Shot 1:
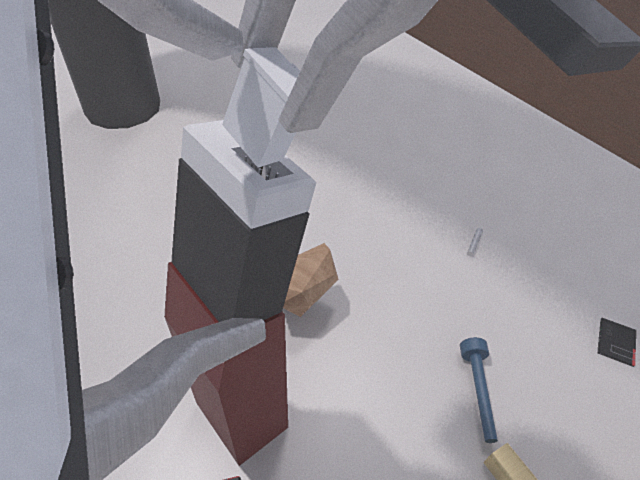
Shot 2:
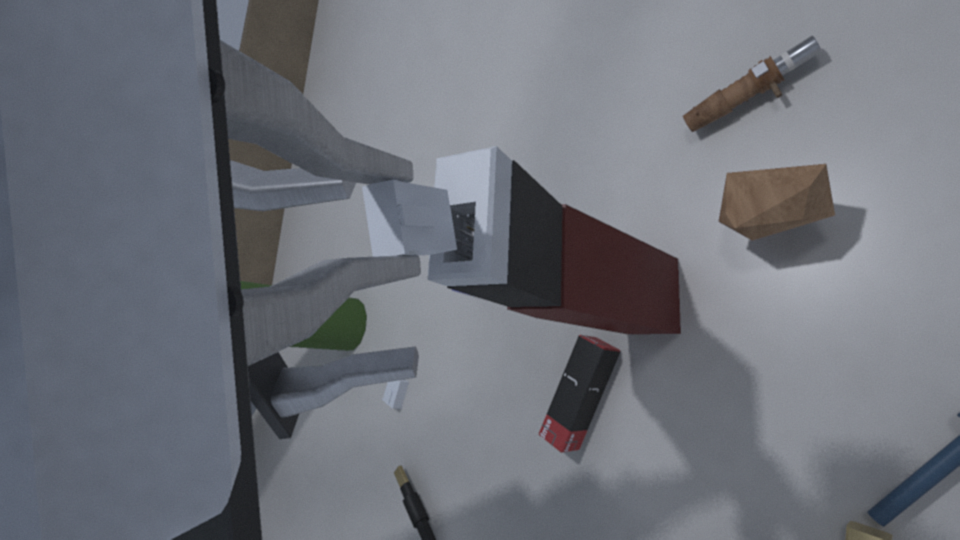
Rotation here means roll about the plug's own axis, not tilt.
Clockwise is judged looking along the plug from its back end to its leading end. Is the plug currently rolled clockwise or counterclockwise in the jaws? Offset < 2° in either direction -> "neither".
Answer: counterclockwise
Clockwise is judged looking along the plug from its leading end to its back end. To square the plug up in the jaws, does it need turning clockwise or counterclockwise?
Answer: counterclockwise
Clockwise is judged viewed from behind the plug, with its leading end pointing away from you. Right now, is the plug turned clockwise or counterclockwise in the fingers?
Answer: counterclockwise
